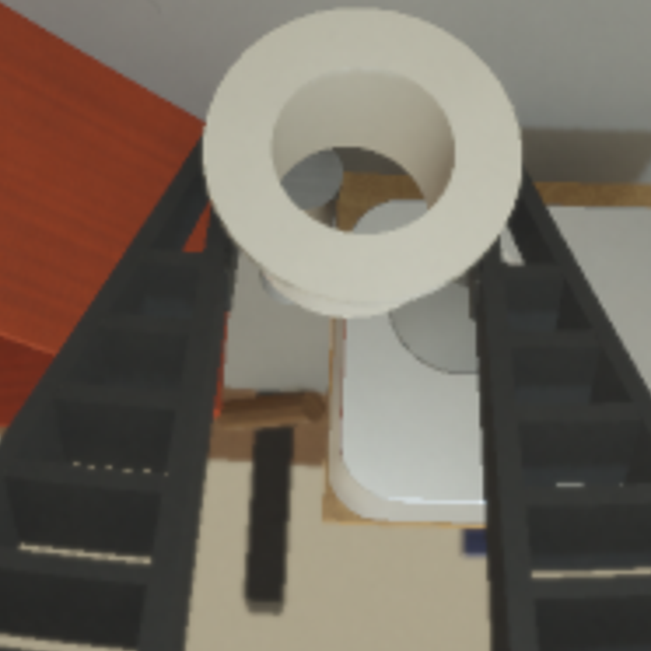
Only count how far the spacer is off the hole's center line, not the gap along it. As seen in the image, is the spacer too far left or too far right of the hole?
Too far left
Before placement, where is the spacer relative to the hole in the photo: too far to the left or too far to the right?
It's too far to the left.
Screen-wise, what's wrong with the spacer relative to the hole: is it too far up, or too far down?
It's too far down on the screen.
